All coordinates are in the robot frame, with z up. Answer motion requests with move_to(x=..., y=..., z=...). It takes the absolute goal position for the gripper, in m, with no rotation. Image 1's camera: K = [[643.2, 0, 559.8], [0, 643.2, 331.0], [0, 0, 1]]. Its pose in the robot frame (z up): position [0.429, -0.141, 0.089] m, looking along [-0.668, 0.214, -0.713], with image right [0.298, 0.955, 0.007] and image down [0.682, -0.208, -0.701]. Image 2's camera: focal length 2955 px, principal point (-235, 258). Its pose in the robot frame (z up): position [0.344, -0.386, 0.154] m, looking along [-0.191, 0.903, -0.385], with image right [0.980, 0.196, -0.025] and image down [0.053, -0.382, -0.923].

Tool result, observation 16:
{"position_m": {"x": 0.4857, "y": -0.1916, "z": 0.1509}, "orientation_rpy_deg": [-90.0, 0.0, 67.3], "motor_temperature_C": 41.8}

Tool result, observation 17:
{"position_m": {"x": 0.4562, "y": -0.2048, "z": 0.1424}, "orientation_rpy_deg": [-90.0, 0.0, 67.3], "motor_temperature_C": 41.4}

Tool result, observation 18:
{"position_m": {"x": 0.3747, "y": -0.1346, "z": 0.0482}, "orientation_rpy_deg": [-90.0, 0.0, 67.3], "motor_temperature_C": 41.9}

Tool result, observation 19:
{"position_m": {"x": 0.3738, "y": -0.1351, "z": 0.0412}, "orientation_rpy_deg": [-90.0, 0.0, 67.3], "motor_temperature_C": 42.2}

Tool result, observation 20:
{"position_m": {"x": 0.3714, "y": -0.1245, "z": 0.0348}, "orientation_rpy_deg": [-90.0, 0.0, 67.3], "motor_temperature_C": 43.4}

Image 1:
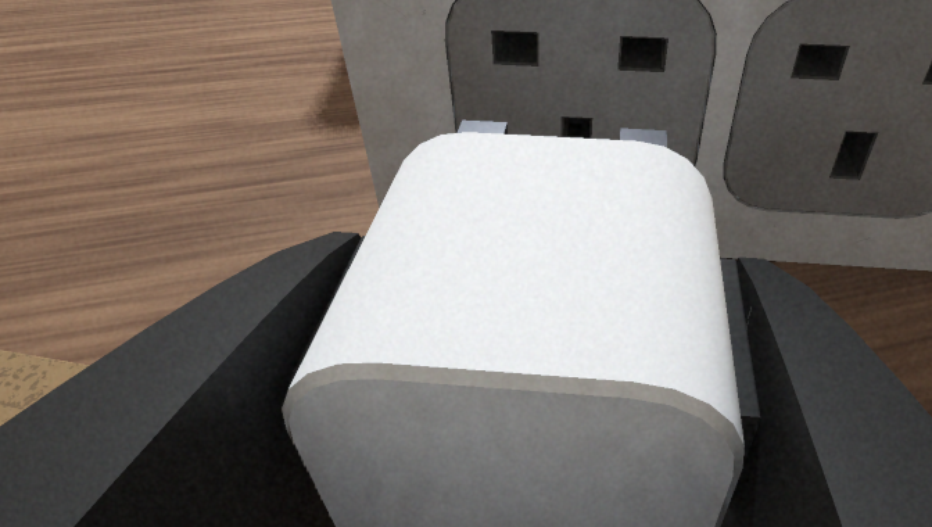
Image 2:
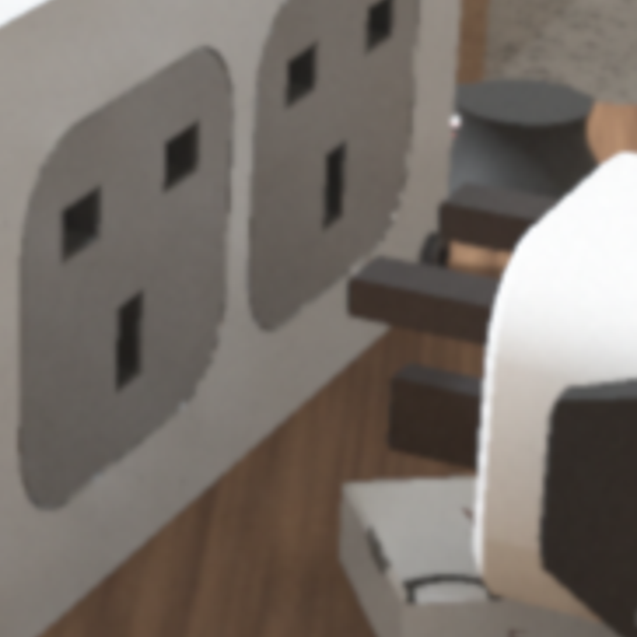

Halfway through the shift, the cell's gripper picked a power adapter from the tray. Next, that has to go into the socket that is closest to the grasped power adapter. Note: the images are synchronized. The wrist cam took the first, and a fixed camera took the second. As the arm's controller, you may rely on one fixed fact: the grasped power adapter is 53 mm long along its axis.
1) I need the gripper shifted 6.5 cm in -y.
move_to(x=0.3714, y=-0.1895, z=0.0348)
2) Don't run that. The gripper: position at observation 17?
{"x": 0.4562, "y": -0.2048, "z": 0.1424}
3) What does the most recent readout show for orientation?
[-90.0, 0.0, 67.3]
